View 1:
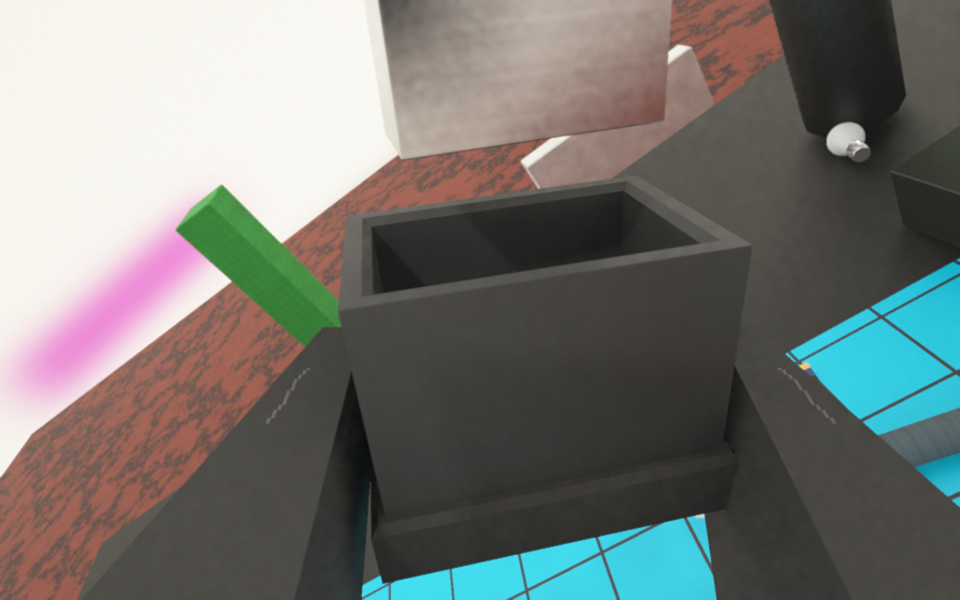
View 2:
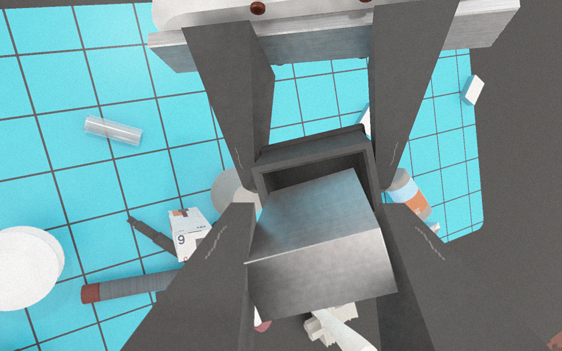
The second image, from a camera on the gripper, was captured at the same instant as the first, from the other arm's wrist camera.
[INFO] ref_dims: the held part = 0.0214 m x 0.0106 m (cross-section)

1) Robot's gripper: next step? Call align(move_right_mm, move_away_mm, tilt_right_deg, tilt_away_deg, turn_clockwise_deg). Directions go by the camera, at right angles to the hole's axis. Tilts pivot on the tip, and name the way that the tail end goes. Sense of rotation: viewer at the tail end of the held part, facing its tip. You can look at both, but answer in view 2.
align(0.3, 1.5, 0, 0, 5)
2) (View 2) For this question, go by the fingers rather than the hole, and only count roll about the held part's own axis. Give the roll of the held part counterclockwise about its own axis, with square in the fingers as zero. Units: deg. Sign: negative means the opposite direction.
19
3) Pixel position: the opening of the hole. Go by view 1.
[519, 228]
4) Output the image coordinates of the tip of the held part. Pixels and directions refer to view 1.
[517, 129]
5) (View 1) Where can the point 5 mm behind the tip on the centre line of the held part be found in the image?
[514, 65]
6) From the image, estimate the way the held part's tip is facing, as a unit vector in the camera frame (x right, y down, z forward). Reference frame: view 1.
[0.09, 0.88, 0.46]
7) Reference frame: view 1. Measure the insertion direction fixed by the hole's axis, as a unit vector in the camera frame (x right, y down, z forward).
[0.09, 0.88, 0.47]
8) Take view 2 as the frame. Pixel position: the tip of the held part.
[317, 199]
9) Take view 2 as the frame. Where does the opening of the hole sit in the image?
[318, 193]
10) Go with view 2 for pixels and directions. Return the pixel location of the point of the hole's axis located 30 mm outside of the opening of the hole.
[318, 242]
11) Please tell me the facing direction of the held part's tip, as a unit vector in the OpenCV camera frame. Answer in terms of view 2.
[0.11, -0.26, 0.96]
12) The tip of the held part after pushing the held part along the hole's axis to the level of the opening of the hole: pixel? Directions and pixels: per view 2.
[317, 188]
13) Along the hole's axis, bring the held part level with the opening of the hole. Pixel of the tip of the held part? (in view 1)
[523, 233]
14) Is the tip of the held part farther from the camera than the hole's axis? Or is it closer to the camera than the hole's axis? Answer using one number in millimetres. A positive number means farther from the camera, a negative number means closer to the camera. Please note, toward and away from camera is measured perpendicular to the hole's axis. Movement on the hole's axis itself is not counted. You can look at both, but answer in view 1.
-1.5
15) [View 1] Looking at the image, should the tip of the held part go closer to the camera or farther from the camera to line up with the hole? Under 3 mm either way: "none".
none
